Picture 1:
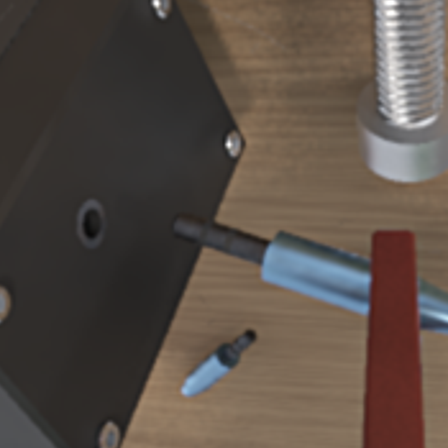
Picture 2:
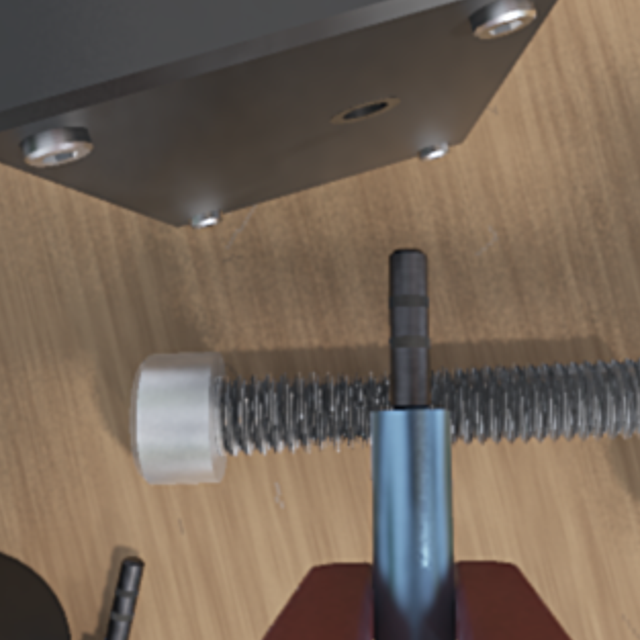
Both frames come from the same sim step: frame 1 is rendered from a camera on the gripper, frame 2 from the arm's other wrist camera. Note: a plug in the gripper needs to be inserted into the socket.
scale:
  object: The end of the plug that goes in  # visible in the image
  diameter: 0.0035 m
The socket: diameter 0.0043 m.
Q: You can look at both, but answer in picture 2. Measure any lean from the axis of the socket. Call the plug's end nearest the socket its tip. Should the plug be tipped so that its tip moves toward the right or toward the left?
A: Its tip should move toward the left.
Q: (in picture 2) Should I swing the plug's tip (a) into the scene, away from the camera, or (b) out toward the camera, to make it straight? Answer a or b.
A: b
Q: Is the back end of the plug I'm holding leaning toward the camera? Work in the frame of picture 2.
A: Yes.
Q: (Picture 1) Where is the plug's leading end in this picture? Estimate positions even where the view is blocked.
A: (176, 223)
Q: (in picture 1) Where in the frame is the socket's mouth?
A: (91, 223)
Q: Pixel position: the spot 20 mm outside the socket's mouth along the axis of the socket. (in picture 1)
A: (224, 222)
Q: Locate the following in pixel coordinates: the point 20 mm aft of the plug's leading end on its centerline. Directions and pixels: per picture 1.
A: (317, 270)
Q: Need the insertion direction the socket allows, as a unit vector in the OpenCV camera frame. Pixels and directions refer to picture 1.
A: [-0.94, 0.03, 0.33]
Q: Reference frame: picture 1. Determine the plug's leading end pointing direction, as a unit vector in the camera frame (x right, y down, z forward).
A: [-0.93, -0.28, 0.23]
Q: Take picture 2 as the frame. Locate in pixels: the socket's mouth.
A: (365, 110)
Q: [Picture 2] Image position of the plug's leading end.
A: (407, 250)
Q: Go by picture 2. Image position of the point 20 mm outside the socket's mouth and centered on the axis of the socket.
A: (430, 327)
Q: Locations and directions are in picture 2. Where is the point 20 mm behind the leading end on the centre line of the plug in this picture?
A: (412, 484)
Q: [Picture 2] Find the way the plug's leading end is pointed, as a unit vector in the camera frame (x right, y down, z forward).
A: [-0.02, -0.98, 0.20]
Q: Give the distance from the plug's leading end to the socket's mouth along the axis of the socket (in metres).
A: 0.0130
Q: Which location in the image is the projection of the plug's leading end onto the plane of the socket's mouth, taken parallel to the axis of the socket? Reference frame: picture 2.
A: (365, 110)
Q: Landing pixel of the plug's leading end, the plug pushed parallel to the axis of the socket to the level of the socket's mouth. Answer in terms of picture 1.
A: (91, 223)
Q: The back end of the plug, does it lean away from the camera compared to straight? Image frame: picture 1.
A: Yes
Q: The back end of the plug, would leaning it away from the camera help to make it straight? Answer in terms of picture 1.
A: No
